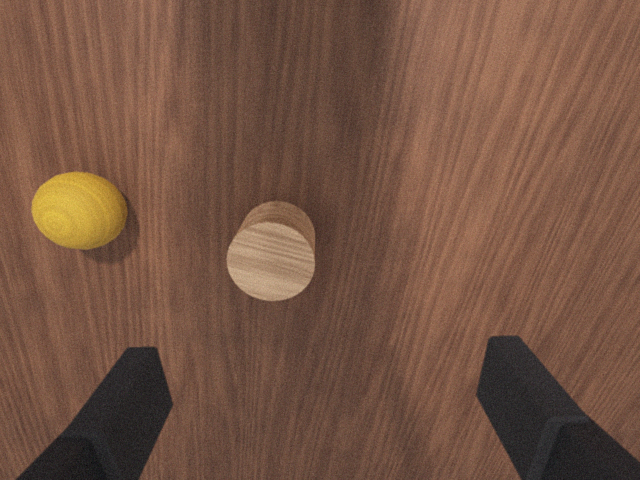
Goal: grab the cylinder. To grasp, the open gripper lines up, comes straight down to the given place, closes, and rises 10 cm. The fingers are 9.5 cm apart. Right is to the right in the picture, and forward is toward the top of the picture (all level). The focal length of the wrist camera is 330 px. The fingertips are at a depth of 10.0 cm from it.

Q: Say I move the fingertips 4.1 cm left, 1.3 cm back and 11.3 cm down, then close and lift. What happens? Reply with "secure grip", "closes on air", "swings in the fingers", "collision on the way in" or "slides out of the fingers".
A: secure grip
